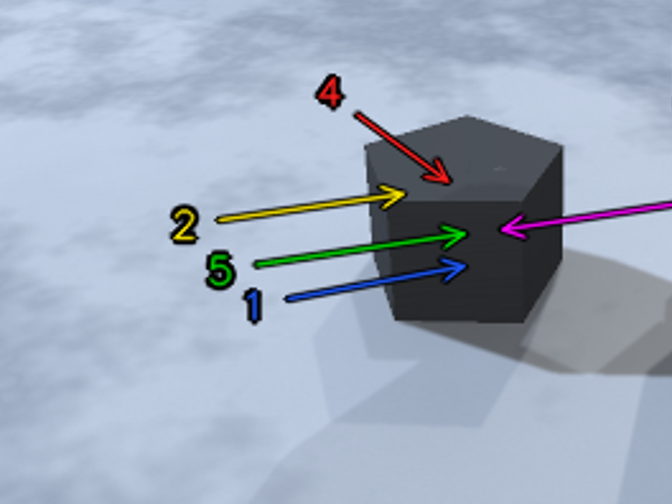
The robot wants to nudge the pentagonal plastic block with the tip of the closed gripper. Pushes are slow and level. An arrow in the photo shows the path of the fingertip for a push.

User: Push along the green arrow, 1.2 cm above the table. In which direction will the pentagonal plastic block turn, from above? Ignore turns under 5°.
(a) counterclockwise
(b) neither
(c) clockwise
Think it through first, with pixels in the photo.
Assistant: The push goes from (256, 264) to (463, 234).
In the photo, it goes mostly right.
The center of mass is at (462, 218).
The push's line passes below the center of mass.
Pushing right, below the center of mass, turns it counterclockwise.
Answer: a
